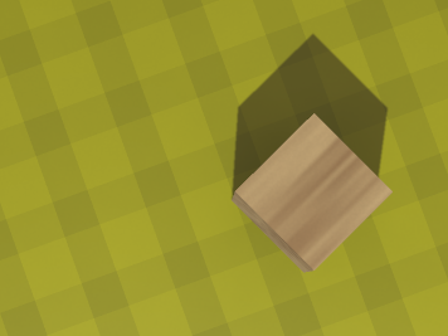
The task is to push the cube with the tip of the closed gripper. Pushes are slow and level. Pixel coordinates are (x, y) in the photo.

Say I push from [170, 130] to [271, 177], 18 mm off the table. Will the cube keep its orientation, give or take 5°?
Yes
